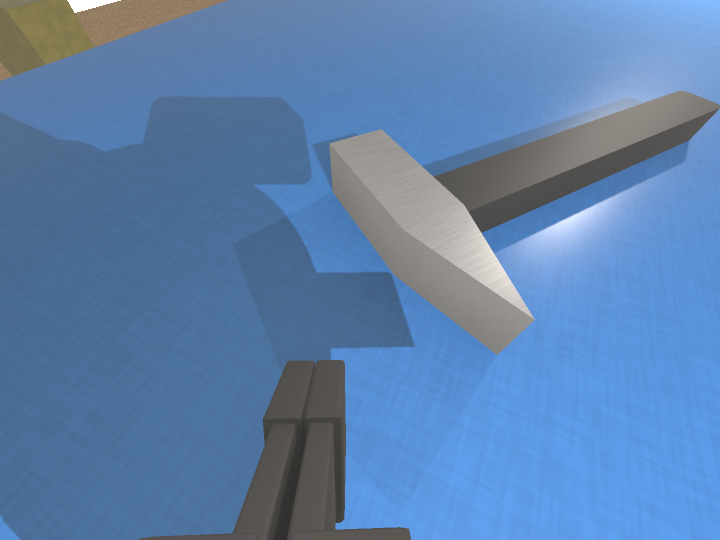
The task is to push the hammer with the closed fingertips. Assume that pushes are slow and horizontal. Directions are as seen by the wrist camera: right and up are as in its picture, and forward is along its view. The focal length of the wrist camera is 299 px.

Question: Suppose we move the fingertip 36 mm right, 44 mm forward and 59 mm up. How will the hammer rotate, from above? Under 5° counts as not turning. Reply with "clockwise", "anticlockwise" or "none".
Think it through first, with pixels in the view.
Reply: The push goes from (317, 403) to (416, 220).
In the view, it goes mostly up.
The center of mass is at (427, 206). Projected to the push's height, it's at (431, 193).
The push's line passes through the center of mass.
Pushing up, through the center of mass, slides it with almost no turn.
Answer: none

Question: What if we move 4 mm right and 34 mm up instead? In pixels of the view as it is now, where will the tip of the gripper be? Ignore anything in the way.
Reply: (330, 281)

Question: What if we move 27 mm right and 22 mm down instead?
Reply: (412, 479)

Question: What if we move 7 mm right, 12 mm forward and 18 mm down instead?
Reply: (345, 442)

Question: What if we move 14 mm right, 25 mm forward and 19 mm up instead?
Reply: (364, 320)

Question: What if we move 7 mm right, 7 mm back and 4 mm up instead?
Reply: (341, 401)

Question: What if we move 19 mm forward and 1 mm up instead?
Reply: (324, 376)

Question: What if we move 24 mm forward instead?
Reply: (326, 373)
